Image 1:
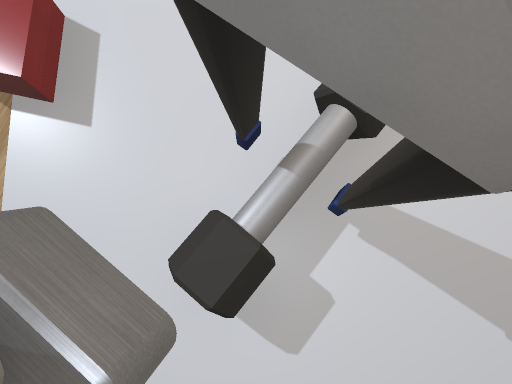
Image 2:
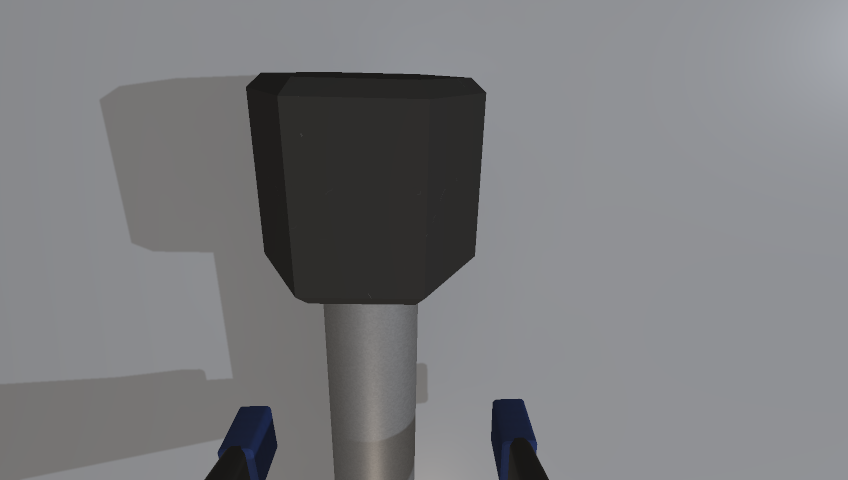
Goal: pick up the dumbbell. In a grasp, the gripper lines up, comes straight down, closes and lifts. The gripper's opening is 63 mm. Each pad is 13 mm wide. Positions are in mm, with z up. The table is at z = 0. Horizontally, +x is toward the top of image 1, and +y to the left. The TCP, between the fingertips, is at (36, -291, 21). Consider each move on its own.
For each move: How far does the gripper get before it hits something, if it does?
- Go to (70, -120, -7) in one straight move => About 19 mm
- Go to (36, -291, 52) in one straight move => All the way
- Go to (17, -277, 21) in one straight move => All the way
